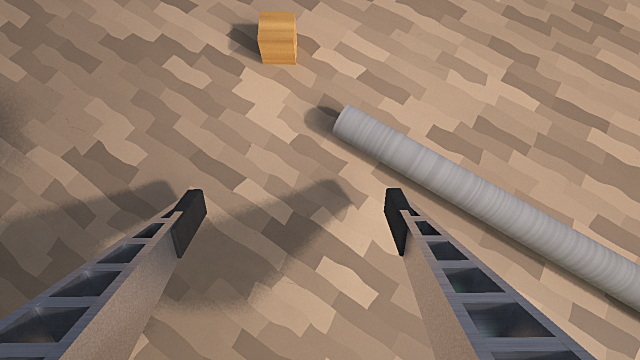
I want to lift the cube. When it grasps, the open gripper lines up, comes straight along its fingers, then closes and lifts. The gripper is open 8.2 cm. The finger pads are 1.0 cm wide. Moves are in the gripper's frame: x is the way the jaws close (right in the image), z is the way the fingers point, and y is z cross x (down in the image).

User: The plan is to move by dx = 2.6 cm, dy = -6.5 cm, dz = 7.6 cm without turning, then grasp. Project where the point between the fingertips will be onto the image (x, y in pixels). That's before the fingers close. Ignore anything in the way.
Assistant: (342, 37)

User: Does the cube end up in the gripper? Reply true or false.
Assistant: false
